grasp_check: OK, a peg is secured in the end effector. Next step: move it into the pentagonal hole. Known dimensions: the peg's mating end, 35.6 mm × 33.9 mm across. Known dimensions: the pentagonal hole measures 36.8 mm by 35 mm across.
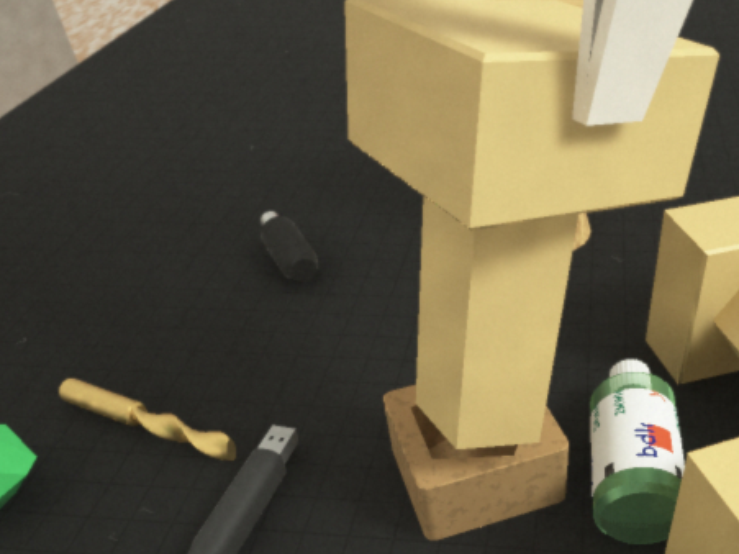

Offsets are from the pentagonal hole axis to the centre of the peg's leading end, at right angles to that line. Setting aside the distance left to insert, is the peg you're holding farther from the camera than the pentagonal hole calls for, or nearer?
Nearer
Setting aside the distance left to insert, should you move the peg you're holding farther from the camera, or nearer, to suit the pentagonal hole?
Farther
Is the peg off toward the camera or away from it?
toward
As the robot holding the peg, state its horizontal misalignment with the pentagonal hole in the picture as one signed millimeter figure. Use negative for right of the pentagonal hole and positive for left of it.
-3.5 mm
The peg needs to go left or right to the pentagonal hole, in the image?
Left
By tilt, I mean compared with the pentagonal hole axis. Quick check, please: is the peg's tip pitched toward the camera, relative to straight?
Yes
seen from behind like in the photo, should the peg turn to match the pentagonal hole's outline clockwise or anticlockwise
clockwise
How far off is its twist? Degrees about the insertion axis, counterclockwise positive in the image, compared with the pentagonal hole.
+12.2
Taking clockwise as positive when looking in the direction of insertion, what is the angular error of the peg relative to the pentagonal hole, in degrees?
-12.2°
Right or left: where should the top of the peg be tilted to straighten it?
left
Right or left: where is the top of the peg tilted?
right
